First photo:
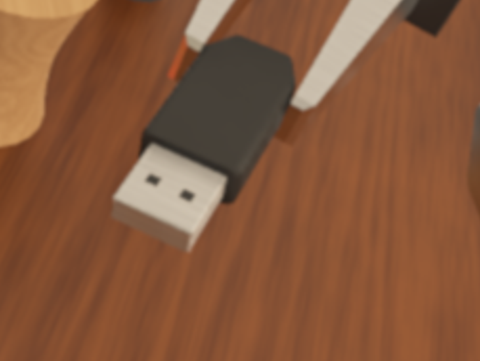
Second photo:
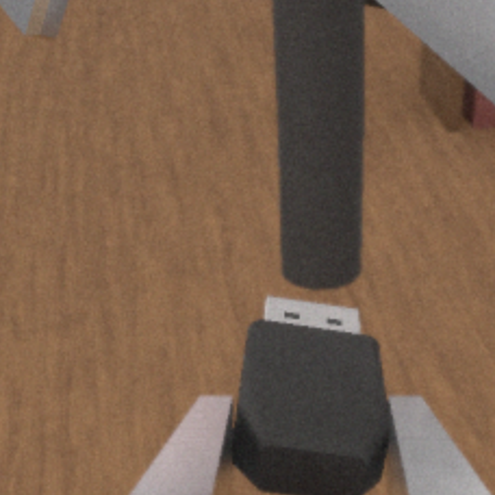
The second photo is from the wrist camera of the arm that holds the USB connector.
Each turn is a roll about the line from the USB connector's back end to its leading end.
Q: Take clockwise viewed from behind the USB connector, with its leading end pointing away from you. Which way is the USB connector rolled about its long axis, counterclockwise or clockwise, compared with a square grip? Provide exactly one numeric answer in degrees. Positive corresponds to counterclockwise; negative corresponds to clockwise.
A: -9
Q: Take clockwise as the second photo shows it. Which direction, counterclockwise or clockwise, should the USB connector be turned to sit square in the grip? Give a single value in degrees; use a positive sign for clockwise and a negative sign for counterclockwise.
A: -9
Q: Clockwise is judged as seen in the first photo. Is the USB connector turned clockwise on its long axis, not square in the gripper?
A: No
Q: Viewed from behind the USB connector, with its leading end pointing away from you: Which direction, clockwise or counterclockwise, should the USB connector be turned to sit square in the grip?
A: Counterclockwise
